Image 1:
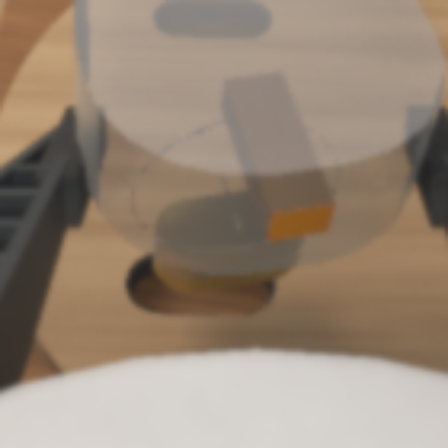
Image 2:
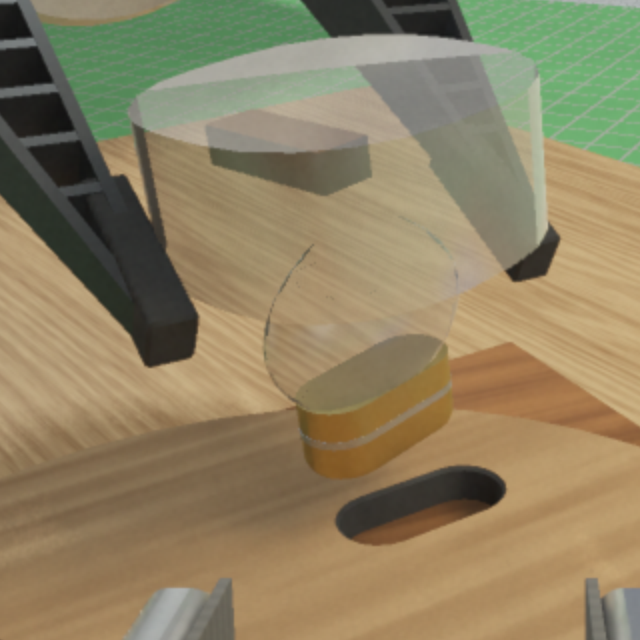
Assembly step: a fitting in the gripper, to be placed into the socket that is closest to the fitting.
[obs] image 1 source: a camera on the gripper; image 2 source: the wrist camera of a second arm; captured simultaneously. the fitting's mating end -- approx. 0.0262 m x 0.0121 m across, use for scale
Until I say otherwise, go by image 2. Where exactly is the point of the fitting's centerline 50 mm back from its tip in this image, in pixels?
[340, 116]
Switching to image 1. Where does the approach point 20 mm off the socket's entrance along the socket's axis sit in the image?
[200, 215]
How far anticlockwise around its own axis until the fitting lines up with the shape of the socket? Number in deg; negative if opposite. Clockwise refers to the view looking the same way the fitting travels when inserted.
-15.6
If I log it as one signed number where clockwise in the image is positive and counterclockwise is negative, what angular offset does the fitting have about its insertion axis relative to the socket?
-15.6°
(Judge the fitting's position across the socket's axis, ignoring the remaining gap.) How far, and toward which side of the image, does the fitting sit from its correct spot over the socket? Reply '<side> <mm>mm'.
right 4.7mm
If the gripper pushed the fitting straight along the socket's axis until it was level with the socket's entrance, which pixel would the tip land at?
[226, 297]
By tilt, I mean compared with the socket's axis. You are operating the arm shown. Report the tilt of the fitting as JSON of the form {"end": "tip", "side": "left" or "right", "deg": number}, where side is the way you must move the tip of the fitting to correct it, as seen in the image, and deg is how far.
{"end": "tip", "side": "right", "deg": 3.8}
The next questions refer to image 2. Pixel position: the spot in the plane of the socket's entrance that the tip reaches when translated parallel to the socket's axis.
[385, 503]
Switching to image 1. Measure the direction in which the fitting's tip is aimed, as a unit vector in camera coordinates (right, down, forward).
[-0.10, 0.69, 0.72]
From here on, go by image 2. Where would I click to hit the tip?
[382, 436]
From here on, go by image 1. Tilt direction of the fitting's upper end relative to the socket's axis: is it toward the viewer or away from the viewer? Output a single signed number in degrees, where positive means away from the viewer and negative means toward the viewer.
-0.8
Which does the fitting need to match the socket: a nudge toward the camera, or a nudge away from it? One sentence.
It needs a nudge away from the camera.
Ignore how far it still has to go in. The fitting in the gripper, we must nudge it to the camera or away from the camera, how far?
Away from the camera, 3.3 mm.
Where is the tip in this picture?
[227, 259]
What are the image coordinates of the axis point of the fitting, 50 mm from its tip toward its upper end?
[256, 55]
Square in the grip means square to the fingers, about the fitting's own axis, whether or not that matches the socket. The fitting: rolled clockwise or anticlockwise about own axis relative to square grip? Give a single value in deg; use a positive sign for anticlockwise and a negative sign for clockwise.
15.5
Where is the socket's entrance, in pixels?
[201, 282]
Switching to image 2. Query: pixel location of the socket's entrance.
[422, 503]
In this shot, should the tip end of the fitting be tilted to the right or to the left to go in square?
It should be tilted to the left.
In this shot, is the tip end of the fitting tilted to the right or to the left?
It's tilted to the right.
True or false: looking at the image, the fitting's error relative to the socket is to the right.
False
